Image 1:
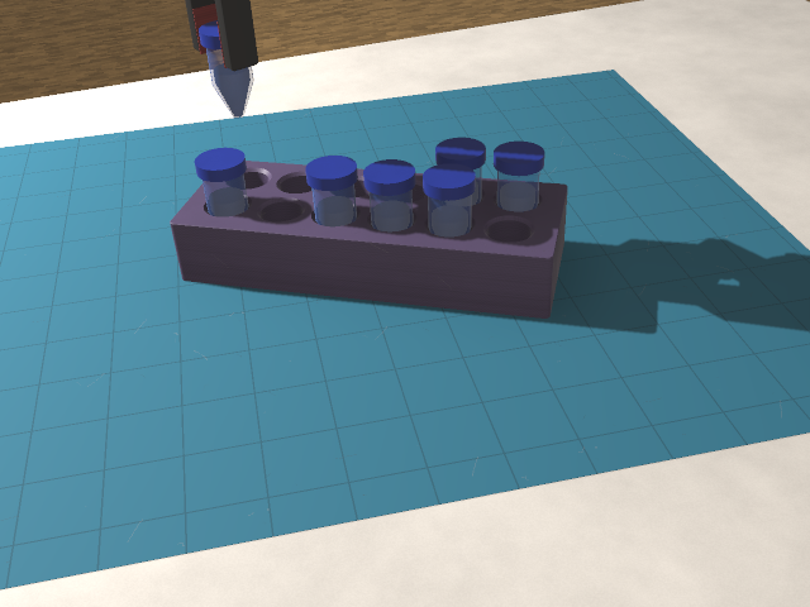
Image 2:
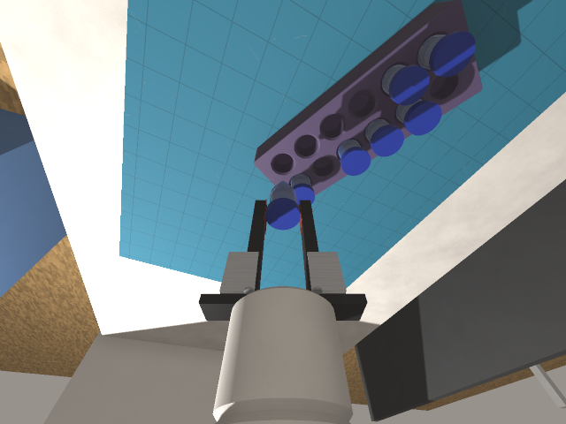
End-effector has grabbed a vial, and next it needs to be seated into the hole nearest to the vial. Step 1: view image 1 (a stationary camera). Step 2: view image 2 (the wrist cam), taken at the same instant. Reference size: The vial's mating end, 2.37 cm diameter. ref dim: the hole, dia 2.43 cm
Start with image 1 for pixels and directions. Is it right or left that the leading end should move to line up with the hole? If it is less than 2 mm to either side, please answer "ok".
ok
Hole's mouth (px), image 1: [248, 178]
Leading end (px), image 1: [238, 116]
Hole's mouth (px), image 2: [283, 164]
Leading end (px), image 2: [283, 182]
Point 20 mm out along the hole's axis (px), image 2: [283, 172]
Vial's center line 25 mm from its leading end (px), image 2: [283, 197]
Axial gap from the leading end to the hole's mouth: 40.6 mm
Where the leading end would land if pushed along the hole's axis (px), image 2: [283, 164]
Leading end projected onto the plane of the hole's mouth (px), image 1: [248, 178]
